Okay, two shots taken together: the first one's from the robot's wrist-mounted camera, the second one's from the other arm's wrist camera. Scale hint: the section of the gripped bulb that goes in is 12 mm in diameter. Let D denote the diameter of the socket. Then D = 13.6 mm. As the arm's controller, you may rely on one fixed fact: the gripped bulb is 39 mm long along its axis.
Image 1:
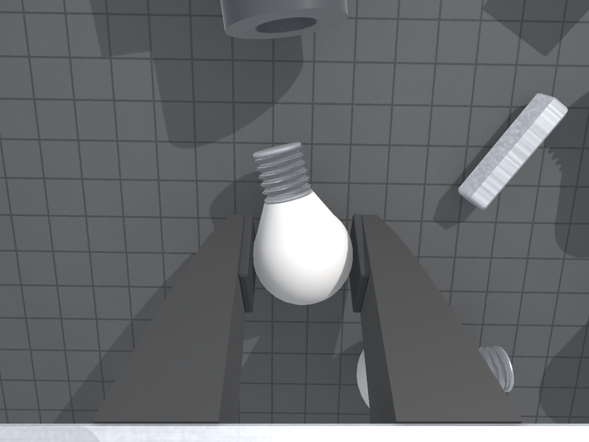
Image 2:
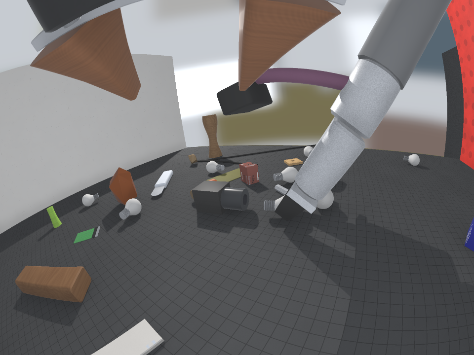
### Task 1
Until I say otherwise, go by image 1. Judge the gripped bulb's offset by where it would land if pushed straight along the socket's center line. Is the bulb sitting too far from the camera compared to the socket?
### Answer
Yes

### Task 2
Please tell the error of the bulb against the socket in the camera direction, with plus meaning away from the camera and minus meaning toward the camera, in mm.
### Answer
+2.5 mm

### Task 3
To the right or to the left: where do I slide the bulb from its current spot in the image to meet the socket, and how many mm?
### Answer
To the right, 5.4 mm

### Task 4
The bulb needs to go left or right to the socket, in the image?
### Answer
Right

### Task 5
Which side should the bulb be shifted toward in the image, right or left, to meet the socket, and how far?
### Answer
Right, 5.4 mm

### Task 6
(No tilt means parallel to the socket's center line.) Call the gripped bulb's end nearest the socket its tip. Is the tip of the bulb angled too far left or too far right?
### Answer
Too far left

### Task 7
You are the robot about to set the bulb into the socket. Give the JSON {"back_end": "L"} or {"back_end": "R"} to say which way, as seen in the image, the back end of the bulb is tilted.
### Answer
{"back_end": "R"}
